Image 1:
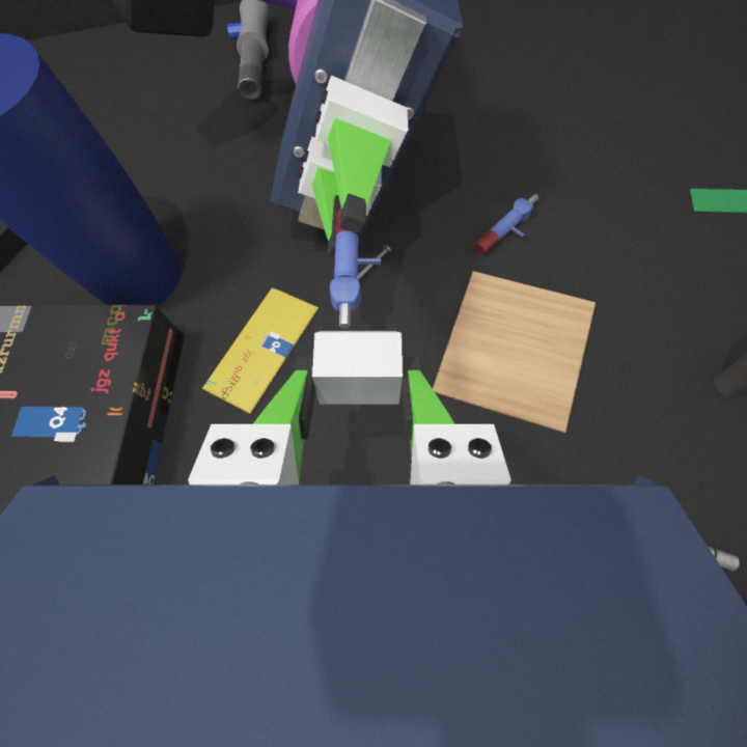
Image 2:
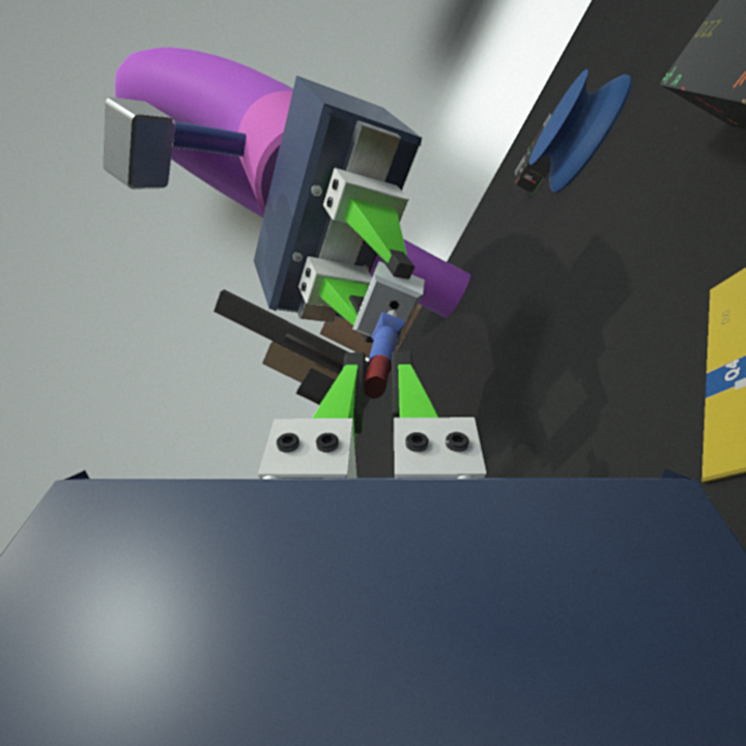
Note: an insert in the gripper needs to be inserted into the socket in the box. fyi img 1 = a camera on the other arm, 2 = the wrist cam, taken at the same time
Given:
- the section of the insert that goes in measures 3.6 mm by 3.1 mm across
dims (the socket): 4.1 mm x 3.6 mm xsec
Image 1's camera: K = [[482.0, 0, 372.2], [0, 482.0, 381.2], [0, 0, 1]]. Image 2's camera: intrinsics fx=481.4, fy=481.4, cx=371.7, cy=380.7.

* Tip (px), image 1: (344, 325)
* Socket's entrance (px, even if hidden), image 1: (344, 347)
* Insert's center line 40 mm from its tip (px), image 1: (347, 231)
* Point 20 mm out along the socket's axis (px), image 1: (345, 295)
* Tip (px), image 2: (392, 314)
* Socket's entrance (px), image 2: (394, 305)
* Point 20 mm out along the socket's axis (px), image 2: (388, 328)
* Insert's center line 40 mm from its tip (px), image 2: (378, 371)
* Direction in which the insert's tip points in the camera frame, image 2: [0.14, -0.55, 0.83]
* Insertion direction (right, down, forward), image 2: [0.14, -0.55, 0.83]
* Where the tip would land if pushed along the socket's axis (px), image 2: (394, 305)
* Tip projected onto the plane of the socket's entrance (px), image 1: (343, 347)

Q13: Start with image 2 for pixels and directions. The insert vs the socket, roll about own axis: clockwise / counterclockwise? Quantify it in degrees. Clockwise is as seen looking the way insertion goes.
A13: 0°
